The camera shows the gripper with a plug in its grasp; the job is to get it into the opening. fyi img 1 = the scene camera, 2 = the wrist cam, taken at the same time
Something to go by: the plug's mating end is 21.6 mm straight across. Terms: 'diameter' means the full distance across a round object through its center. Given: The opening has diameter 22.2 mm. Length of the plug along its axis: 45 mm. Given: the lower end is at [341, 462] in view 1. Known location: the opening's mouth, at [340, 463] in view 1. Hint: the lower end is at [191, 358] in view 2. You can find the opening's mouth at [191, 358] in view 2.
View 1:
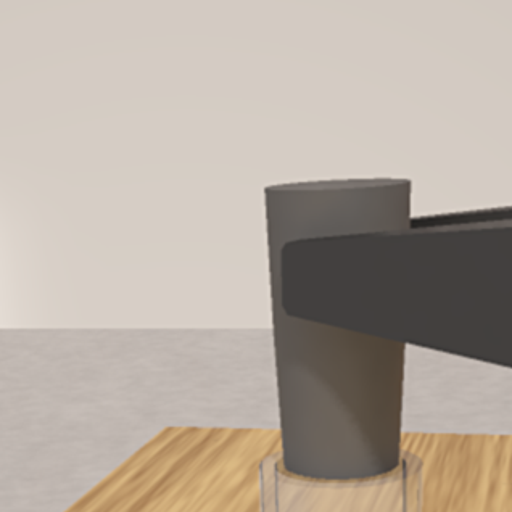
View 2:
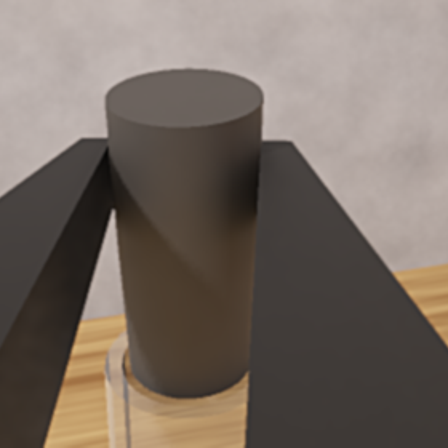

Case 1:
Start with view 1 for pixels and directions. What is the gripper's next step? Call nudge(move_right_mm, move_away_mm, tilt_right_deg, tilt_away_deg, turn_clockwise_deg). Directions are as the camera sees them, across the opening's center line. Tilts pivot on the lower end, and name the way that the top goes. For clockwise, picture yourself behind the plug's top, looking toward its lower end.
nudge(-0.2, 0.1, 0, 0, 0)
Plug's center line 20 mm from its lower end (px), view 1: [339, 345]
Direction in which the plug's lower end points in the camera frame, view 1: [0.06, 0.94, 0.34]
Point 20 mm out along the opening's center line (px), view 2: [188, 250]
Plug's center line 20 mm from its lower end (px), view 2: [188, 249]
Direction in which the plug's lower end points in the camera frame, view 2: [0.00, 0.94, 0.34]
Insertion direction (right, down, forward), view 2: [0.00, 0.94, 0.34]
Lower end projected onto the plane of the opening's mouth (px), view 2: [191, 359]
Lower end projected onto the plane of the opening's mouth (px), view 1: [341, 464]
